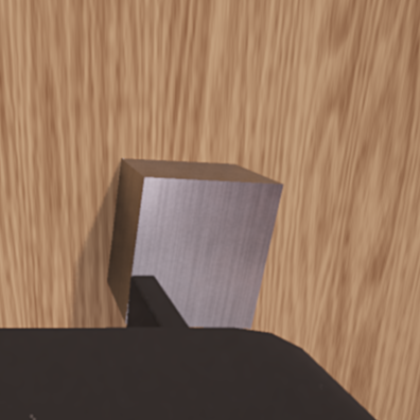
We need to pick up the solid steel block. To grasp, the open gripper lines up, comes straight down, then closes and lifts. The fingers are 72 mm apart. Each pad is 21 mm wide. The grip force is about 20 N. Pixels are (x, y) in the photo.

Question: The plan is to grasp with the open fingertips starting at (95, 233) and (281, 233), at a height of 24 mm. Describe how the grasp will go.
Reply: It's held firmly, and lifts cleanly.
